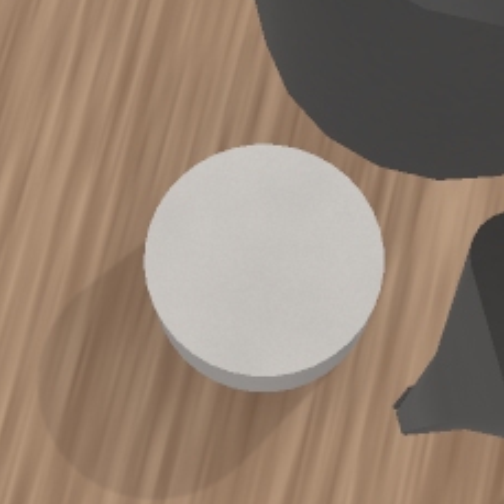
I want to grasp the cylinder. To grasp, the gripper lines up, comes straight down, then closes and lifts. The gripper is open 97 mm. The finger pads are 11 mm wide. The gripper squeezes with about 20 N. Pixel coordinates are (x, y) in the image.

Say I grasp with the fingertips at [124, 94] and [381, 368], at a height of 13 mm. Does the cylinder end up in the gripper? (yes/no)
yes
